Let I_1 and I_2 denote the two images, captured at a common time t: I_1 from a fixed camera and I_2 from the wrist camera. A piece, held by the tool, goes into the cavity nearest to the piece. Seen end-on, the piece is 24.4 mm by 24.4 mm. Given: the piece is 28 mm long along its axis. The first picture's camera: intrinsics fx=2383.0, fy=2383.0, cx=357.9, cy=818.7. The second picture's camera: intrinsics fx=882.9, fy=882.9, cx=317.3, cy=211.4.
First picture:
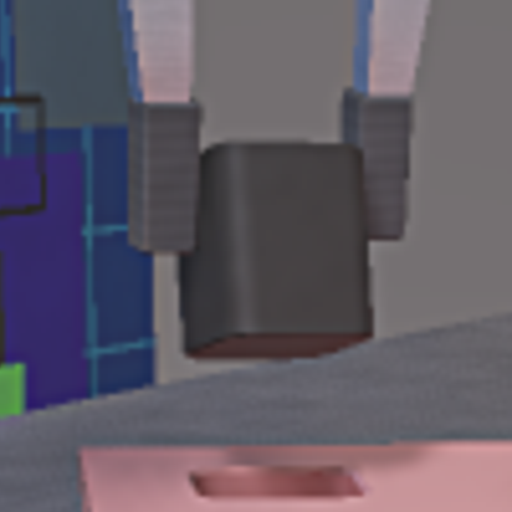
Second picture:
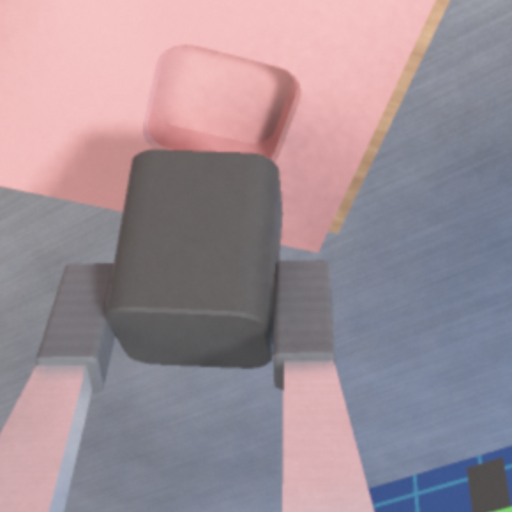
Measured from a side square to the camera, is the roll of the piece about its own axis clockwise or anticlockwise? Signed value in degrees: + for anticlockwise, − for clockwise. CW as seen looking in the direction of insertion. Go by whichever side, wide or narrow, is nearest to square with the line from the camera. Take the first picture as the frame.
24

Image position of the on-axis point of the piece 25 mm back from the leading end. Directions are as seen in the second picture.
(194, 323)

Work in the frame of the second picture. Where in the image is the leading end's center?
(210, 187)

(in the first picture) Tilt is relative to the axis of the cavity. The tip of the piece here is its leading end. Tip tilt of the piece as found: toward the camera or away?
As found, the tip is tilted 16° toward the camera.

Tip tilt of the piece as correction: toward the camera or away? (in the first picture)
As correction, the tip should be tilted 16° away from the camera.

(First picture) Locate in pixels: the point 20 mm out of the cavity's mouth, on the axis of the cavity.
(278, 350)

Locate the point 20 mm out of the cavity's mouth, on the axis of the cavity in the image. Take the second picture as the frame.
(211, 185)

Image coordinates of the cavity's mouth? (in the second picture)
(220, 112)

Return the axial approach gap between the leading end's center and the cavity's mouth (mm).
20.4 mm

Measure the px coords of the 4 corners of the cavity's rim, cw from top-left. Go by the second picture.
(166, 42), (303, 77), (267, 174), (142, 145)

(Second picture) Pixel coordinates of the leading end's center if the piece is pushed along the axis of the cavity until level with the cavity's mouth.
(220, 113)

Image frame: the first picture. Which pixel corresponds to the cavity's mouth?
(278, 482)

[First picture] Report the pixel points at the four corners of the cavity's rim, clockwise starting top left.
(190, 468), (347, 466), (371, 496), (203, 499)

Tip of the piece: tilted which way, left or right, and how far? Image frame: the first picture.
4° to the right

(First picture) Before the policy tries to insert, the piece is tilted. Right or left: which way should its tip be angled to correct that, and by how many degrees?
Left, 4 degrees

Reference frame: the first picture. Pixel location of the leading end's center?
(278, 348)

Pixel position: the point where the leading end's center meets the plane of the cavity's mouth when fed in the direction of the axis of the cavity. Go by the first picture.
(278, 482)

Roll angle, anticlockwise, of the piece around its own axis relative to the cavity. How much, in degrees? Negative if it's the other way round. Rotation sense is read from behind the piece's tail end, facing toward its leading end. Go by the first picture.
17

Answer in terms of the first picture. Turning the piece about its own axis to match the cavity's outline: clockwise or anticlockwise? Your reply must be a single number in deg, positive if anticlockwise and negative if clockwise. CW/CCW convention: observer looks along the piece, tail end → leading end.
-17
